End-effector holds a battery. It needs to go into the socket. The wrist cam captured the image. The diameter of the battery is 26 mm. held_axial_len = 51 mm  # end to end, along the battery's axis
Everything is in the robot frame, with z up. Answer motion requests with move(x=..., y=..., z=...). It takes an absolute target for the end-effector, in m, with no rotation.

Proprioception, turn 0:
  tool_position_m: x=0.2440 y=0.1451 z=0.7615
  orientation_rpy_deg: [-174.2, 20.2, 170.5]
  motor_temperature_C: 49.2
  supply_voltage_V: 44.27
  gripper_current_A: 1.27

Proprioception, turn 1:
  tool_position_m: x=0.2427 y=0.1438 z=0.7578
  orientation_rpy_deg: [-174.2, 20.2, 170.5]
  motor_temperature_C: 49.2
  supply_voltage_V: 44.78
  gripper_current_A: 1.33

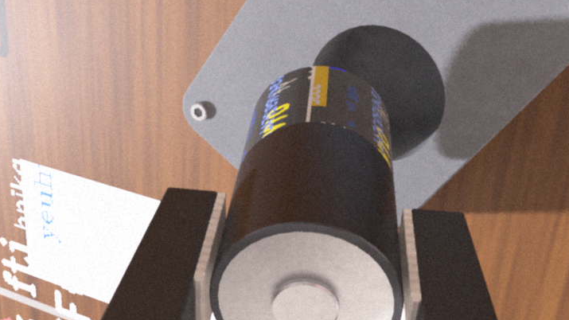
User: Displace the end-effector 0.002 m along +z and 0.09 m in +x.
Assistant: move(x=0.3327, y=0.1438, z=0.7598)
